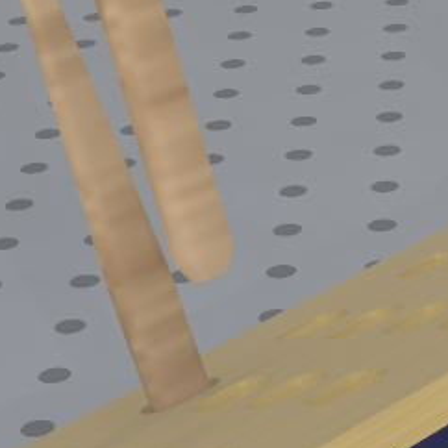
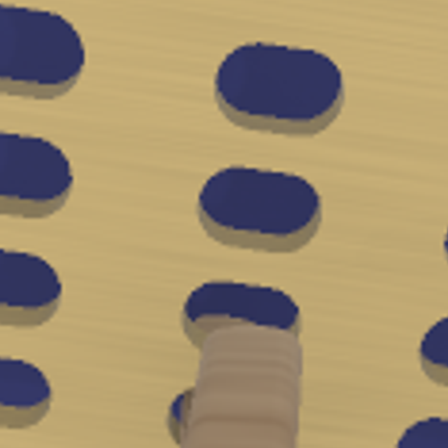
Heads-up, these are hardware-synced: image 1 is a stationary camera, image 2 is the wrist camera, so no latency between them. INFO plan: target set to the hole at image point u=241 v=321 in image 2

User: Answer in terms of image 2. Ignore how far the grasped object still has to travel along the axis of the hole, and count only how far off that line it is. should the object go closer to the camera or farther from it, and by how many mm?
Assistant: farther from the camera, 5.7 mm
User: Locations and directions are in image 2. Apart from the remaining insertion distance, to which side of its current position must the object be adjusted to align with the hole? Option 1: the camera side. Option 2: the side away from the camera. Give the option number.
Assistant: 2
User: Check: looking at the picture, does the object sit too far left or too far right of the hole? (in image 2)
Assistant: Too far right
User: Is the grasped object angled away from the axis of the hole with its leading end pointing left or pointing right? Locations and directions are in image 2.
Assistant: Right
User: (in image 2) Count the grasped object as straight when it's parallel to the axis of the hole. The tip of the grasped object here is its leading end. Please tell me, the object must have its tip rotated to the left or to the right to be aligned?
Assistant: To the left.
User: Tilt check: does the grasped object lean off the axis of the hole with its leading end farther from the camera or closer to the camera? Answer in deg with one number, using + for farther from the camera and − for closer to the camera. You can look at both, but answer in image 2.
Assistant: 1
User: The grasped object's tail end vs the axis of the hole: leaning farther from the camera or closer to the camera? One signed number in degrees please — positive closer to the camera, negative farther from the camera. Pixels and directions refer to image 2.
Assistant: 1
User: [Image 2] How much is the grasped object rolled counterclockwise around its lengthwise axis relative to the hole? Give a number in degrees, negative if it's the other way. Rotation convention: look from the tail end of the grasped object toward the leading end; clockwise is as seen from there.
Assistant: 7
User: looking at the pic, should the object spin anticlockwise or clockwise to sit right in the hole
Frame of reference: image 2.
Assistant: clockwise
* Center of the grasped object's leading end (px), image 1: (210, 276)
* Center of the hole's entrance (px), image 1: (232, 392)
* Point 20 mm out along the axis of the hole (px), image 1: (193, 283)
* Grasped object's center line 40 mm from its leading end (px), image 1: (141, 44)
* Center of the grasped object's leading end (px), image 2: (253, 341)
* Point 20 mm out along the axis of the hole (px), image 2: (241, 381)
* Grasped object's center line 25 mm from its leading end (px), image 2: (242, 424)
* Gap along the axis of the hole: 21.0 mm
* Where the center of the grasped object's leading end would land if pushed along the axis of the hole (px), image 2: (253, 279)
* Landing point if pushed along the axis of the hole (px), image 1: (251, 393)
